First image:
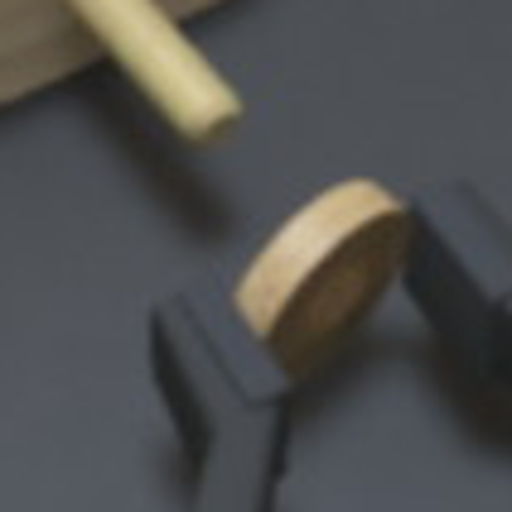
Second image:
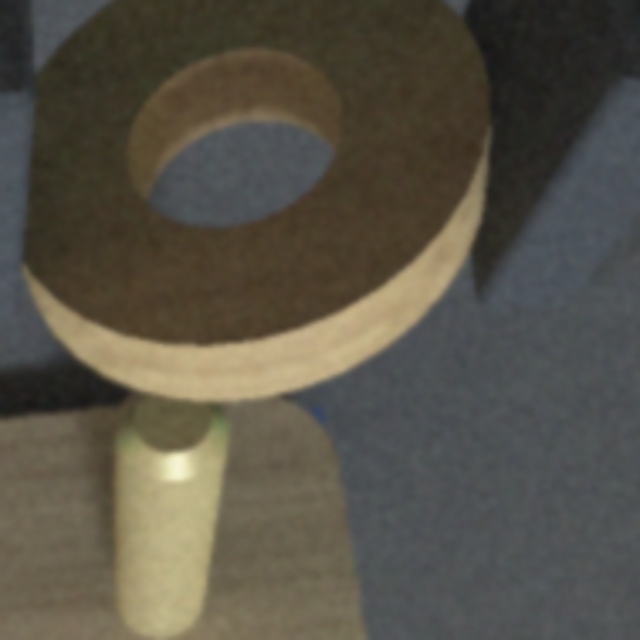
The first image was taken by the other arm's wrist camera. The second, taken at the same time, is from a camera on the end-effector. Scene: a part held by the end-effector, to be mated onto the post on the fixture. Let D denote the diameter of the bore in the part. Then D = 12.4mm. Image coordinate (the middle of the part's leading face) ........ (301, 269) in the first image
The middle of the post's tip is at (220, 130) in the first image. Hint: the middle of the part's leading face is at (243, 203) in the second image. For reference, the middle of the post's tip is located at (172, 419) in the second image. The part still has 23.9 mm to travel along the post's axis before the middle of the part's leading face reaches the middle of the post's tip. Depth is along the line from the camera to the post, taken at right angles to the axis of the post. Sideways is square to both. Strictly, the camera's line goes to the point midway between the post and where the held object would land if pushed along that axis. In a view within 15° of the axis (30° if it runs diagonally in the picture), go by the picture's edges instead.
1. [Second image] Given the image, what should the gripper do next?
Swing the part's back end 11° right, pivoting on its leading end. Move the part 3.3 mm left and 2.0 mm to the near side. Then push it straight on.
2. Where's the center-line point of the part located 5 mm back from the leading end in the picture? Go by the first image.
(330, 294)
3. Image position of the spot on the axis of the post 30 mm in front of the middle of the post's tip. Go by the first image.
(354, 283)
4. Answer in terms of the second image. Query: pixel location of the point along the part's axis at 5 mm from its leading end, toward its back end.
(234, 147)
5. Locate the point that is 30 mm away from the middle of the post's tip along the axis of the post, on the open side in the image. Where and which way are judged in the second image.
(192, 163)
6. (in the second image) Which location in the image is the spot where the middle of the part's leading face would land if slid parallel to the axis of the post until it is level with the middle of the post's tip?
(217, 398)
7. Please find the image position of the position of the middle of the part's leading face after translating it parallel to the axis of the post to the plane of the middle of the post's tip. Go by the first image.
(197, 148)
